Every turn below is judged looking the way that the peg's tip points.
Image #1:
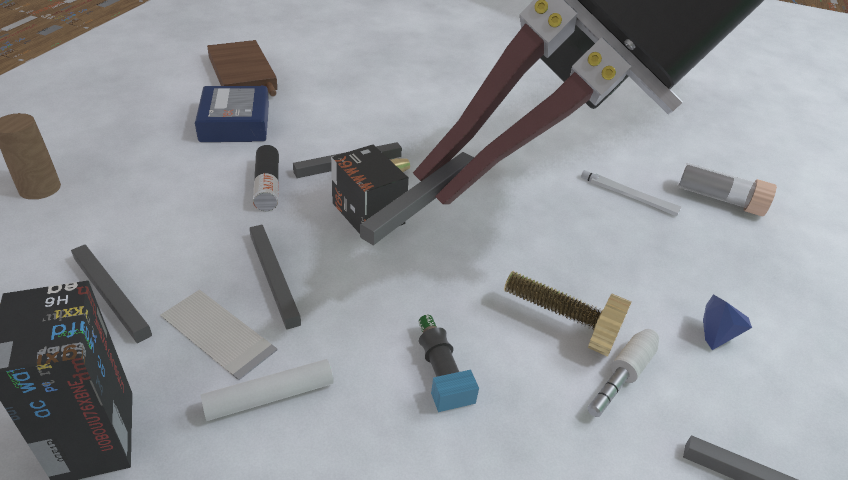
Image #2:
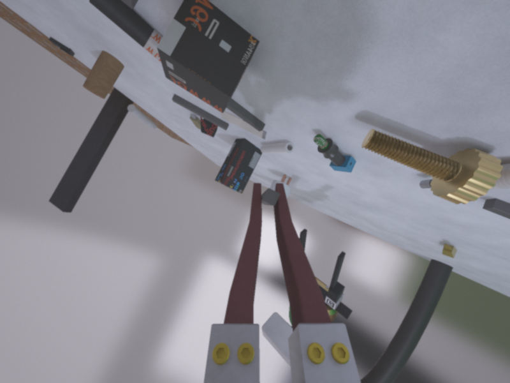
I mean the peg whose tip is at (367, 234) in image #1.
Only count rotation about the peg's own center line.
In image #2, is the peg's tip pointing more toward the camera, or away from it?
Away
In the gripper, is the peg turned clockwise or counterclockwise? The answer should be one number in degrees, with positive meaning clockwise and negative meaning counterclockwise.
+26
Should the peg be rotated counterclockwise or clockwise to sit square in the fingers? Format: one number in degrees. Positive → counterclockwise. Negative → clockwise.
+26
